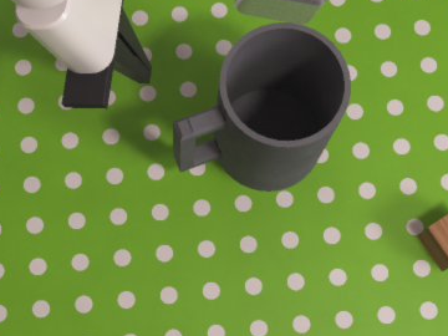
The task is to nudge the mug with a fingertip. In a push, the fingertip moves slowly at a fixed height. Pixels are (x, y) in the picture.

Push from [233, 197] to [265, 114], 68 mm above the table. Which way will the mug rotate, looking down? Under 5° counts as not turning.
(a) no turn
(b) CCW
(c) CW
a

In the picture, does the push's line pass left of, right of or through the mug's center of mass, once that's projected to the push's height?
Through it

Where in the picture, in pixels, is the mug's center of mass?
[264, 120]

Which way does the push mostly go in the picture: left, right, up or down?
up
